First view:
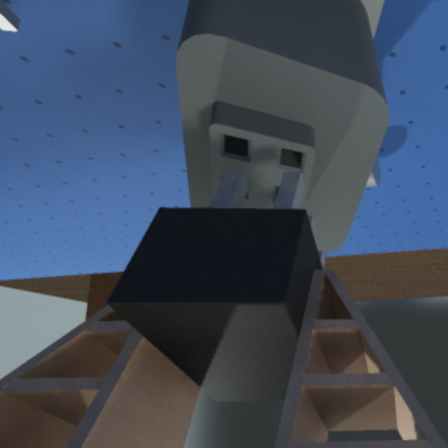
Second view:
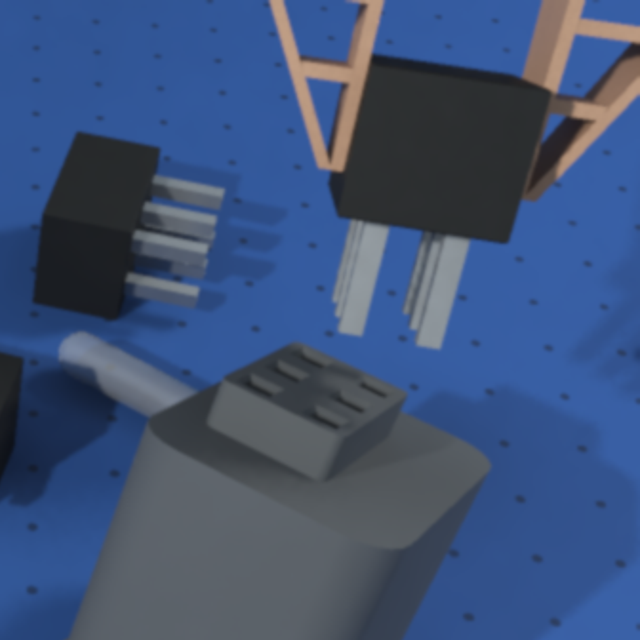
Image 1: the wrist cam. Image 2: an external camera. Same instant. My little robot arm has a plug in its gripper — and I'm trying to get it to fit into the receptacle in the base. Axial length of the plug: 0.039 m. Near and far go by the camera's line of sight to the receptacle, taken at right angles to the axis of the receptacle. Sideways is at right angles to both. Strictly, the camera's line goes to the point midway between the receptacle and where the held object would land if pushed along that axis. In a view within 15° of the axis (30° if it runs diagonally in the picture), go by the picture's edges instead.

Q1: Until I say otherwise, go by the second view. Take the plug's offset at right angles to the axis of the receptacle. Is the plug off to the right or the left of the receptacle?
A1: It's off to the right.
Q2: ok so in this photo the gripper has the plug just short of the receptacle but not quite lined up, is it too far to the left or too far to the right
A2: too far to the right
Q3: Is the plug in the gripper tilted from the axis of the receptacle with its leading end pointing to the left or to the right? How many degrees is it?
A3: right, 10°
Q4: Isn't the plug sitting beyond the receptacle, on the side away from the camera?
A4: Yes
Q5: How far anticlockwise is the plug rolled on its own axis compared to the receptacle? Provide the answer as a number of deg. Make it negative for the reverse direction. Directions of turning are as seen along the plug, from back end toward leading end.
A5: 21
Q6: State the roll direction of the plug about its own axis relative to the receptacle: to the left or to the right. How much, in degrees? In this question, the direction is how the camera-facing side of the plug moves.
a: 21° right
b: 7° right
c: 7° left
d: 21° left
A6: a
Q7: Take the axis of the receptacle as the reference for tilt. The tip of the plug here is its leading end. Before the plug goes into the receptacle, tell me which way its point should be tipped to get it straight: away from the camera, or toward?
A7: Away
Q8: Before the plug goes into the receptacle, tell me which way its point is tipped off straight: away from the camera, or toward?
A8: Toward
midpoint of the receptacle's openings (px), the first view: (261, 192)
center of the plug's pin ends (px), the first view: (281, 221)
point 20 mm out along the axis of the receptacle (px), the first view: (259, 252)
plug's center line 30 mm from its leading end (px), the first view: (253, 324)
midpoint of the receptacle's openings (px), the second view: (319, 385)
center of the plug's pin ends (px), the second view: (382, 322)
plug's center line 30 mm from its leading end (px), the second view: (432, 128)
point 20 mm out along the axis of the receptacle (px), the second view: (367, 272)
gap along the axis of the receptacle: 12.8 mm
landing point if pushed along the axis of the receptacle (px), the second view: (351, 392)
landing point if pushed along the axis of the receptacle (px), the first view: (281, 184)
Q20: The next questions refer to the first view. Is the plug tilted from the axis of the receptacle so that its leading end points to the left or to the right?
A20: right
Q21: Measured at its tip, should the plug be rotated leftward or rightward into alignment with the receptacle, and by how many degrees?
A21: Leftward, 10°
